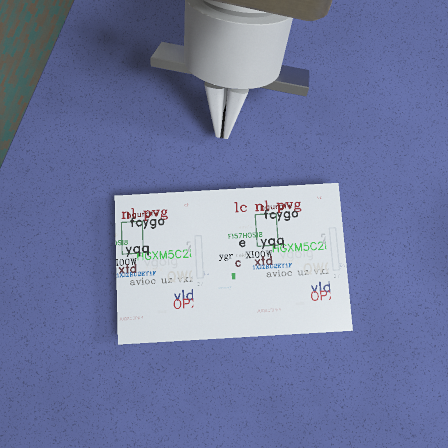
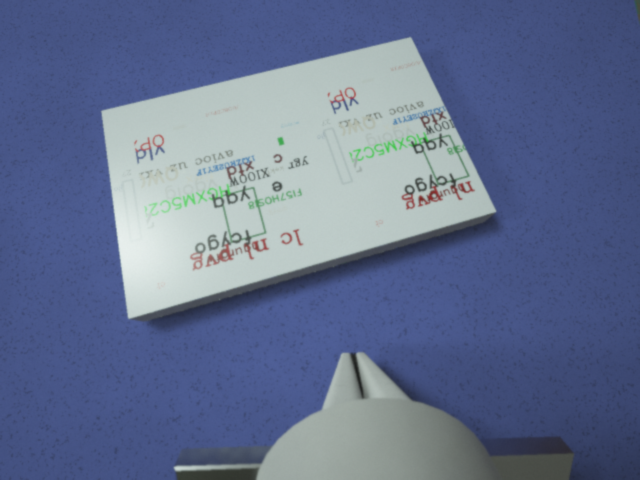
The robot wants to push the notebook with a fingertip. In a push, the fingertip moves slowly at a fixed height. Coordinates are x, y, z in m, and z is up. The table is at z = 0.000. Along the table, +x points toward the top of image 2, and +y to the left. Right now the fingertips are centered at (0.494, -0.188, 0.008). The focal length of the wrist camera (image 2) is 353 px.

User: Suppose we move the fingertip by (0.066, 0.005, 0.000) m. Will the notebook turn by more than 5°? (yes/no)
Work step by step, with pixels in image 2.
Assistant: The push goes from (353, 371) to (335, 205).
In image 2, it goes mostly up.
The center of mass is at (290, 166).
The push's line passes right of the center of mass.
Pushing up, right of the center of mass, turns it counterclockwise.
Answer: yes

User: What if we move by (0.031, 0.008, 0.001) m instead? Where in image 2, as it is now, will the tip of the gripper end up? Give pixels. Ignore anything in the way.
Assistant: (329, 287)
